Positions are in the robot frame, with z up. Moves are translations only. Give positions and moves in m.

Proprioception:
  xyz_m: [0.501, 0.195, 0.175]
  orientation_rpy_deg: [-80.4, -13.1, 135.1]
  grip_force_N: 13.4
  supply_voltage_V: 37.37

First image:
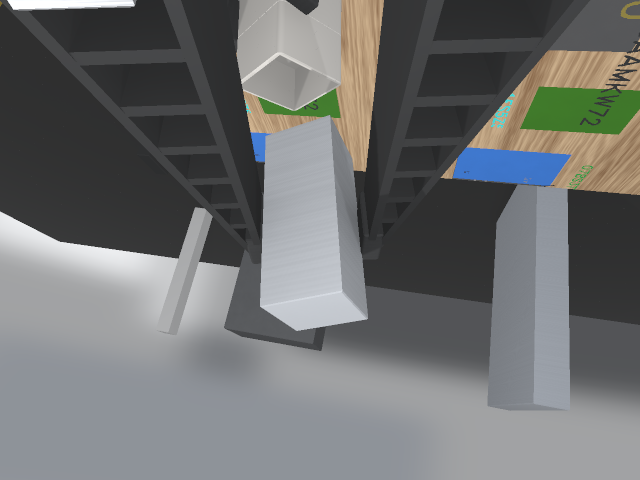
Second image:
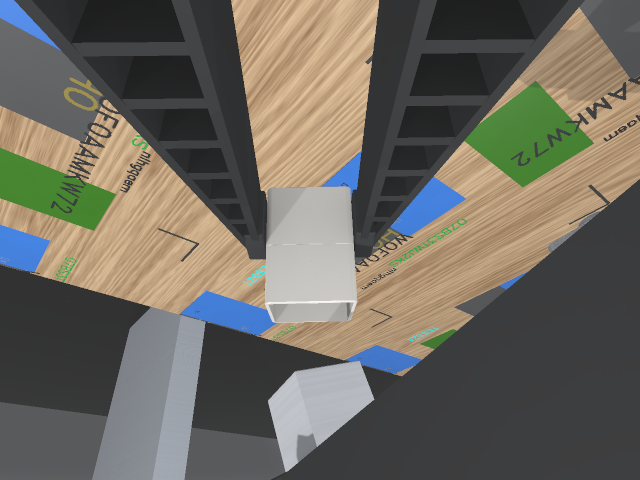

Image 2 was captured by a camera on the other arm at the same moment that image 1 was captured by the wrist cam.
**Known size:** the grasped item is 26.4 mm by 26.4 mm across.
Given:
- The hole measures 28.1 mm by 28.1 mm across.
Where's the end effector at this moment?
[0.501, 0.195, 0.175]
